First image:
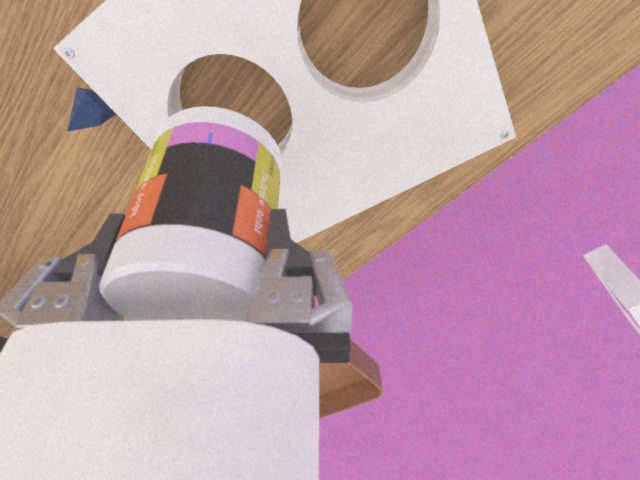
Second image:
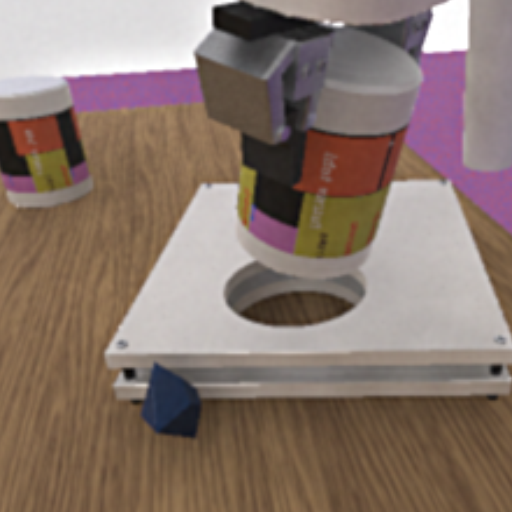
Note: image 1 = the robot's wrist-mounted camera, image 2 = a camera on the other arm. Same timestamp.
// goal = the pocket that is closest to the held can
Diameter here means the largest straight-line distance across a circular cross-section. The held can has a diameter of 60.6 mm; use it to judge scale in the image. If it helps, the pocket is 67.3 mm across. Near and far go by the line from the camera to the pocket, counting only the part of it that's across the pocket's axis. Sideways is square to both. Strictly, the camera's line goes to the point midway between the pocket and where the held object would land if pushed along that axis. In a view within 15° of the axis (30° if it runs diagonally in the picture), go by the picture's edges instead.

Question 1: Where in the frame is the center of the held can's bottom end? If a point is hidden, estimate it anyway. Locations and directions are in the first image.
(221, 156)
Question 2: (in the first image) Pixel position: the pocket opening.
(230, 120)
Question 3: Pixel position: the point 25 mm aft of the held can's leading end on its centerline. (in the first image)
(213, 193)
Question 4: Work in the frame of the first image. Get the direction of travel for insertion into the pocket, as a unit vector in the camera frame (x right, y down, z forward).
[-0.01, -0.64, 0.77]
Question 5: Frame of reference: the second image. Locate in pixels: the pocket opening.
(295, 285)
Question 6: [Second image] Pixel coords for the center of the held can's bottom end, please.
(303, 236)
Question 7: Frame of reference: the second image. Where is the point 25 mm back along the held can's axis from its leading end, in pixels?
(313, 188)
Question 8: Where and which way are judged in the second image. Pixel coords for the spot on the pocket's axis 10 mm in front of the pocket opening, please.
(294, 267)
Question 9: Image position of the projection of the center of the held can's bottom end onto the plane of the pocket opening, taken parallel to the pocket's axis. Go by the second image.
(307, 290)
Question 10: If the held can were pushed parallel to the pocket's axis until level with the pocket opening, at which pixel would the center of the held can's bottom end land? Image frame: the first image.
(231, 132)
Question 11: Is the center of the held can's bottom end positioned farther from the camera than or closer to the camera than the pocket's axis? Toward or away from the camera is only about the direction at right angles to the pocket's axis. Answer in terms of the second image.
Closer
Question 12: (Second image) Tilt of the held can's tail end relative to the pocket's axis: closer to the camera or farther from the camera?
Closer
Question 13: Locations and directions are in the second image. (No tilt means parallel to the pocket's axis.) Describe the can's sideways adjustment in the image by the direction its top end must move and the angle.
Left, 12°
